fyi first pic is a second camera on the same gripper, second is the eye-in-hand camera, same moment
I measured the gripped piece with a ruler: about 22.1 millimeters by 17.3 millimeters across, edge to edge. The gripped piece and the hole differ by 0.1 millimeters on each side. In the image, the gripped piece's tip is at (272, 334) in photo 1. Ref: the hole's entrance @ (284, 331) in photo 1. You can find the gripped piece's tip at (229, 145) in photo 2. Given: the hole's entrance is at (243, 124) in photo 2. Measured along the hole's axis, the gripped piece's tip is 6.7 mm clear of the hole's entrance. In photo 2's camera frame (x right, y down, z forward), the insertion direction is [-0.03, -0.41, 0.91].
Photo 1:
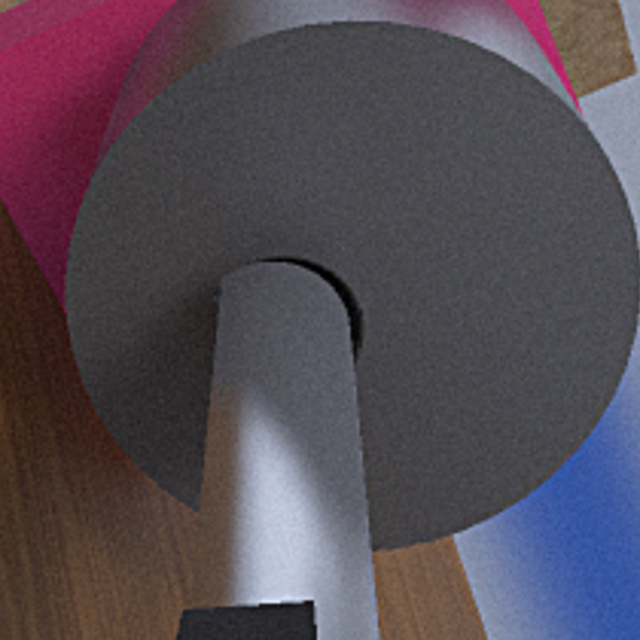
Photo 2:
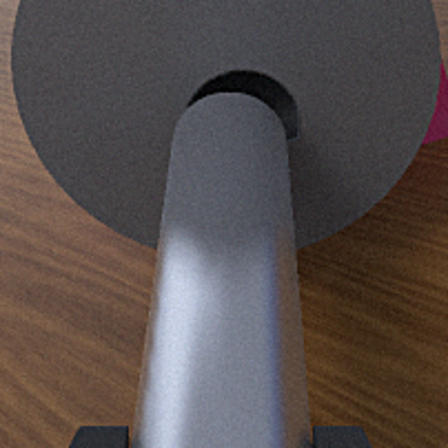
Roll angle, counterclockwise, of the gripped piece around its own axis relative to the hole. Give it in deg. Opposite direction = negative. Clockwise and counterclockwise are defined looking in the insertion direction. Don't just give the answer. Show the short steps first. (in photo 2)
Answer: Across its tip, its midline runs from (172, 144) to (286, 145)
Matched to the hole, that would run from (176, 162) to (283, 127)
So it's rolled about 21° clockwise
So: -21
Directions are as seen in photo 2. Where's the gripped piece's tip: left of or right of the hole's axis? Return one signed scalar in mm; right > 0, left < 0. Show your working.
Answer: Tip at (229, 145), hole at (243, 124)
Gap along the axis ≈ 6.7 mm
Pushed straight in, it lands at (229, 131)
Its miss has a component of 13.2 px left
Scale that way ≈ 5.04 px/mm
Offset = 13.2 / 5.04 = 2.6 mm
So: -2.6
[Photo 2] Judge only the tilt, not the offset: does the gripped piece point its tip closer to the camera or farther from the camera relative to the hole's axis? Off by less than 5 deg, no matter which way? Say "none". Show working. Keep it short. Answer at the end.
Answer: Tip at (229, 145)
50 mm back along its center line: (226, 277)
If it were straight, that would be at (228, 277)
The difference has a component of 0.6 px farther from the camera
At about 5.6 px/mm, that's 0.6 / 5.6 = 0.1 mm
Its back end leans asin(0.1 / 50) = 0° that way
So: none
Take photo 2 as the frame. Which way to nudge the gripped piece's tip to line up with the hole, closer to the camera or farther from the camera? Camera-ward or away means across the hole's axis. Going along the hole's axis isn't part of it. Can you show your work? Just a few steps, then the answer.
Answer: Photo 2: tip at (229, 145), hole at (243, 124)
Photo 1: tip at (272, 334), hole at (284, 331)
Let g be the gap along the axis, d the offset away from photo 2's camera, and s the offset to the right in photo 2
s ≈ -2.6 mm
In photo 2 it looks 3.9 mm out along the axis: 0.39 g + 0.92 d + 0.01 s = 3.9
In photo 1 it looks -1.7 mm across the axis (right is positive): -1.0 d + 0.08 s = -1.7
Solving: g = 6.5 mm, d = 1.5 mm
So: closer
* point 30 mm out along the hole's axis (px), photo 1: (284, 426)
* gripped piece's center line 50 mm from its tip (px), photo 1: (268, 514)
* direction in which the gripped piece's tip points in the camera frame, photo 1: [-0.03, -0.40, 0.92]
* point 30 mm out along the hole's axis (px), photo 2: (244, 191)
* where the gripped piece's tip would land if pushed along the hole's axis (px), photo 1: (272, 315)
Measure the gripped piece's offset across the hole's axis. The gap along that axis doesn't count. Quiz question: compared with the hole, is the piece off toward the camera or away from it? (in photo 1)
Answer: Toward it
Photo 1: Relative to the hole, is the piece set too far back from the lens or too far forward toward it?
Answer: Too far forward toward the lens, 2.5 mm.
